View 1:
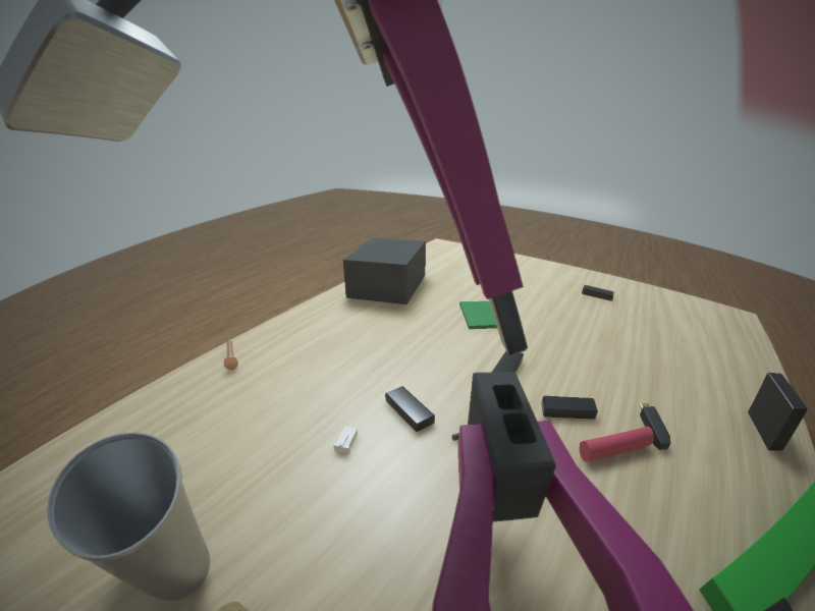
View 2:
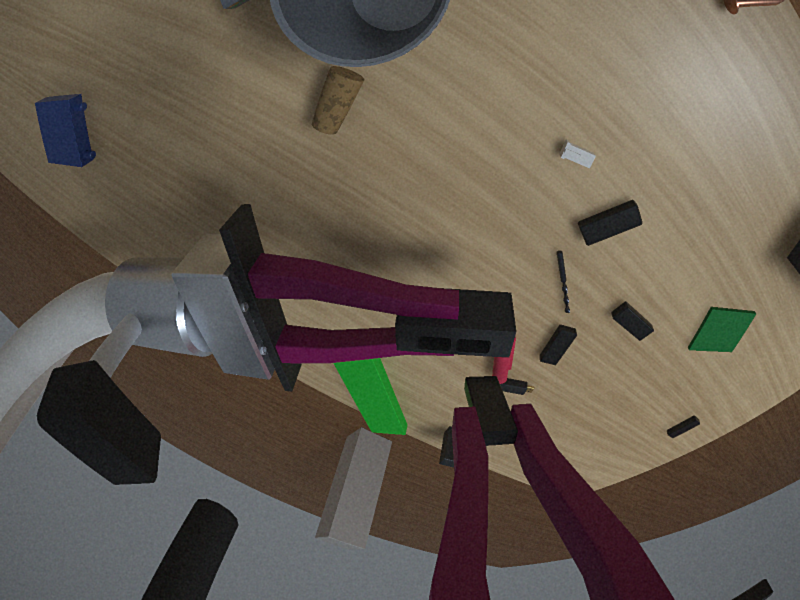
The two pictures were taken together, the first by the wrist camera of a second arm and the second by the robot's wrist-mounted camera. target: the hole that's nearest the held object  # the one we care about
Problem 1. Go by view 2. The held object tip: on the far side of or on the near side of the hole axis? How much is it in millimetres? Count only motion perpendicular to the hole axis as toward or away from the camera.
2 mm to the far side
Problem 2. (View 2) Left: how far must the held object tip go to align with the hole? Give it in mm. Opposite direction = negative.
3
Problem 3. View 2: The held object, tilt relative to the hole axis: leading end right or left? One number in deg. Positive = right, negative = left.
-10
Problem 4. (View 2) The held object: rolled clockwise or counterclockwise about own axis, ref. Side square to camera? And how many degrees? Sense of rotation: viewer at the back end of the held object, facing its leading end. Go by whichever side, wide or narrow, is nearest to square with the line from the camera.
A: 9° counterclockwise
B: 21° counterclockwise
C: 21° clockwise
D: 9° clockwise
C
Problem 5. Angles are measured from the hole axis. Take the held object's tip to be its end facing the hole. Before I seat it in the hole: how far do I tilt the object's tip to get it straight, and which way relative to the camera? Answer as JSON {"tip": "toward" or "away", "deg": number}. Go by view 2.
{"tip": "toward", "deg": 19}
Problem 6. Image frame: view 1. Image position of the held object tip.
x=514, y=347
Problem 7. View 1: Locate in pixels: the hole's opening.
x=507, y=396
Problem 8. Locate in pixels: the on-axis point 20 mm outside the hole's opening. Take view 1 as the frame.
x=514, y=351
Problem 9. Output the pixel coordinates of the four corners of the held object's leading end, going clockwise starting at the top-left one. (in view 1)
x=504, y=343, x=517, y=339, x=525, y=350, x=511, y=355
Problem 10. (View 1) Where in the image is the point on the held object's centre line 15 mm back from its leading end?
x=504, y=310
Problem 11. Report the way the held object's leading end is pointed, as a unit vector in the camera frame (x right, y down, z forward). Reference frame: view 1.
[0.33, 0.92, 0.22]
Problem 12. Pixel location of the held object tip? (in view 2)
x=480, y=381
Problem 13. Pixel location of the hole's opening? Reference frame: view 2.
x=473, y=346
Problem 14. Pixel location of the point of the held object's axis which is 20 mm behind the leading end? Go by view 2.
x=489, y=409
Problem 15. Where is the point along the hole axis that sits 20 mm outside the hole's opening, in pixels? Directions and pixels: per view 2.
x=473, y=379
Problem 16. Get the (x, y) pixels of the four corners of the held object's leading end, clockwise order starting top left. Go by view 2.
x=467, y=377, x=494, y=376, x=492, y=386, x=465, y=387
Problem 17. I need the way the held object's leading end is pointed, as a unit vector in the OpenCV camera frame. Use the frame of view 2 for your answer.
[-0.01, -0.39, 0.92]
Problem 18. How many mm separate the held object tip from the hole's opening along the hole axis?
20 mm
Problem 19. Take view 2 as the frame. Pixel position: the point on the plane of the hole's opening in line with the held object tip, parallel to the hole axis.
x=479, y=348
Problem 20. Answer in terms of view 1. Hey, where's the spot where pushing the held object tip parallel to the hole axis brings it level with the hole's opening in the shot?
x=508, y=391
